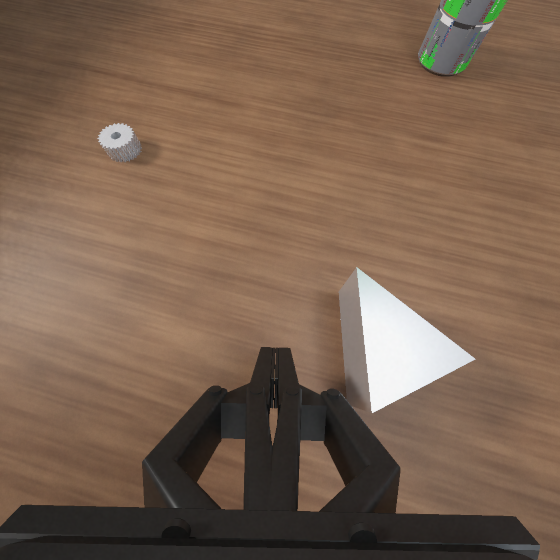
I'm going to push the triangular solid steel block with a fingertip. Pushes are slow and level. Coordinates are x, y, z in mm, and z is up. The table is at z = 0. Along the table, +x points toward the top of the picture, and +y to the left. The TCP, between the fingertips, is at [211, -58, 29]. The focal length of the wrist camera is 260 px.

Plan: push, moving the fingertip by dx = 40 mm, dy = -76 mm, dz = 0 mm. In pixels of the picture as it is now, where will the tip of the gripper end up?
[400, 290]

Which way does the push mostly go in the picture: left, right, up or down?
right

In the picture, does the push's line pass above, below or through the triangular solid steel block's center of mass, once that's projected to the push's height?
Above it

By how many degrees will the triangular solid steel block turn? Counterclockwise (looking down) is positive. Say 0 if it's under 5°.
-37

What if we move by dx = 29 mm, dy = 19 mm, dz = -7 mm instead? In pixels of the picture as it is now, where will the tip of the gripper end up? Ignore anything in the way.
[243, 310]
